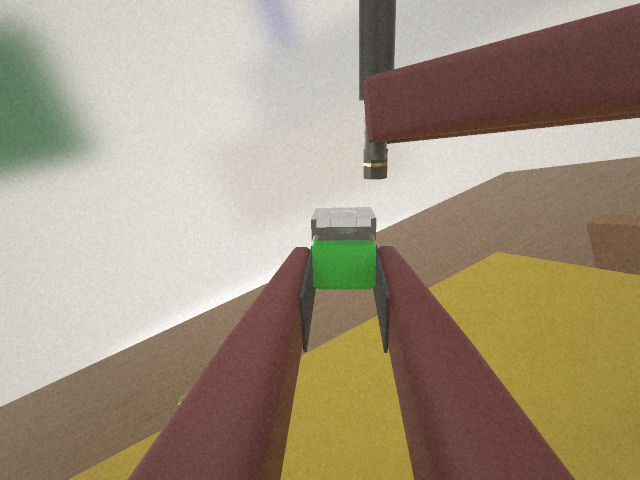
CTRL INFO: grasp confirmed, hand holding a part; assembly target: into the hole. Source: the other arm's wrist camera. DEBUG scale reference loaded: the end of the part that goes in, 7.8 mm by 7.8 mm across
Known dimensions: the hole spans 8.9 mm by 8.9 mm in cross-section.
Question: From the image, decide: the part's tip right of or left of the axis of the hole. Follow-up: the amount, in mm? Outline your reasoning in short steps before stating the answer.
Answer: Tip at [375, 178], hole at [343, 212]
Gap along the axis ≈ 11.7 mm
Pushed straight in, it lands at [374, 211]
Its miss has a component of 31.3 px right
Scale that way ≈ 2.87 px/mm
Offset = 31.3 / 2.87 = 10.9 mm
So: Right, 10.9 mm
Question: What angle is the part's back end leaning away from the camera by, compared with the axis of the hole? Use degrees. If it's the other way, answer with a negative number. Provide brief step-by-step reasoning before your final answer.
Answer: If it were straight, the part would be seen about 85° from end-on
It's seen about 82° from end-on
Its back end leans 85 - 82 = 3° toward the camera, so its tip points away from the camera
So: -3
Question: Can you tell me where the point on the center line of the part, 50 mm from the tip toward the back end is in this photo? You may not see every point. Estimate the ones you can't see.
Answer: [377, 6]
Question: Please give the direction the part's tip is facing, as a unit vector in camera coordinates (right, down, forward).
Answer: [0.04, 0.95, 0.31]
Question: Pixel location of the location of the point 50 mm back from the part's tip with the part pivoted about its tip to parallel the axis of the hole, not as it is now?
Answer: [377, 9]
